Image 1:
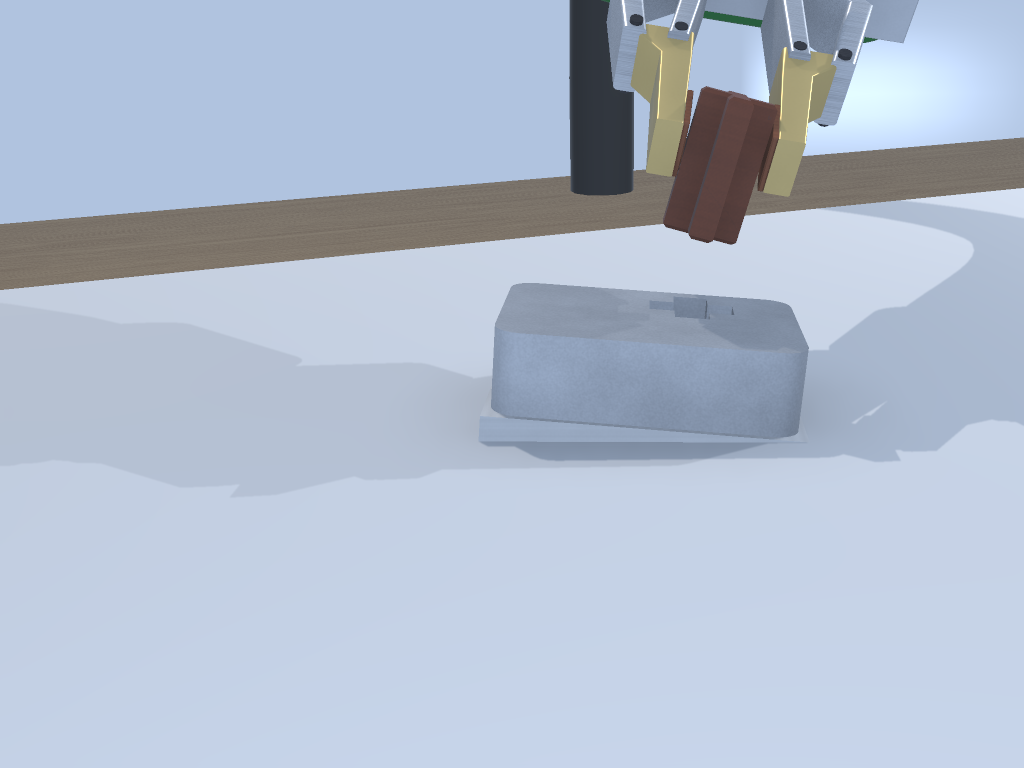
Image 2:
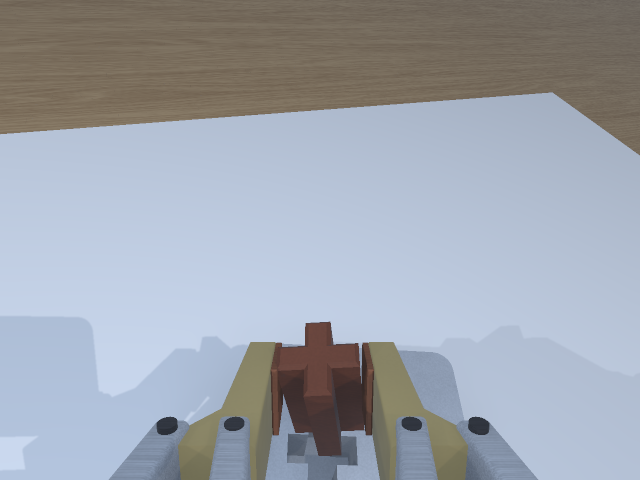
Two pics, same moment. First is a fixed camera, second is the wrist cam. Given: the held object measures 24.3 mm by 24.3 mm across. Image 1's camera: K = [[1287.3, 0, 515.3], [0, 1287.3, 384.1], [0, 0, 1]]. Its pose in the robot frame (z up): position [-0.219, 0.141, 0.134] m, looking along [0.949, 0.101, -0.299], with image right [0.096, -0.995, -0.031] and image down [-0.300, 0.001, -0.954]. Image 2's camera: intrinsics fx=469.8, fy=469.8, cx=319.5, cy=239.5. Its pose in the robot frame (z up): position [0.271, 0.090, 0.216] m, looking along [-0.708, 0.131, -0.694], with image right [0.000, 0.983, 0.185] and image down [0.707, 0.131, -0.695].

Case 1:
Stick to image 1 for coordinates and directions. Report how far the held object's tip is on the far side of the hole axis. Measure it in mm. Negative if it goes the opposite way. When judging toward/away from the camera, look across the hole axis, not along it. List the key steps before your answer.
Image 1: tip at [698, 234], hole at [691, 307]
Image 2: tip at [329, 422], hole at [322, 449]
Let g be the gap along the axis, d the offset away from image 1's camera, and s the offset to the right in image 1
s ≈ 0.0 mm
In image 1 it looks 23.8 mm out along the axis: 0.97 g + 0.24 d = 23.8
In image 2 it looks 9.3 mm out along the axis: 0.37 g - 0.91 d - 0.2 s = 9.3
Solving: g = 24.6 mm, d = -0.2 mm
Answer: -0.2
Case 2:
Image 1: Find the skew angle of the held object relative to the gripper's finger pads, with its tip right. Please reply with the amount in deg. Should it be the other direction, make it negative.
-5
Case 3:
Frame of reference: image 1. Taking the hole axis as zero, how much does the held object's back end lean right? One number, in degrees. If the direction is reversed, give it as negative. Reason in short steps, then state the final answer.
Tip at [698, 234]
30 mm back along its center line: [725, 144]
If it were straight, that would be at [707, 141]
The difference has a component of 18.7 px right
At about 3.18 px/mm, that's 18.7 / 3.18 = 5.9 mm
Its back end leans asin(5.9 / 30) = 11° that way, so its tip points left
Answer: 11
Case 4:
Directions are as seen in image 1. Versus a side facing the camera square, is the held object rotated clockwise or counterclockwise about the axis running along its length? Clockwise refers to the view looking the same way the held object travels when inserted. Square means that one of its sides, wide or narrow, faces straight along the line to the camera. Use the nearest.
counterclockwise
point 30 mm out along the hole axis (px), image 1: [699, 217]
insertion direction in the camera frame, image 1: [-0.05, 0.95, 0.31]
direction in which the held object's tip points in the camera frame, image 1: [-0.25, 0.92, 0.31]
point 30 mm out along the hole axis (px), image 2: [331, 416]
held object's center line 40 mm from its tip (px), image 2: [319, 364]
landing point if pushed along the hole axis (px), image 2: [322, 449]
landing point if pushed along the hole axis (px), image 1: [691, 307]
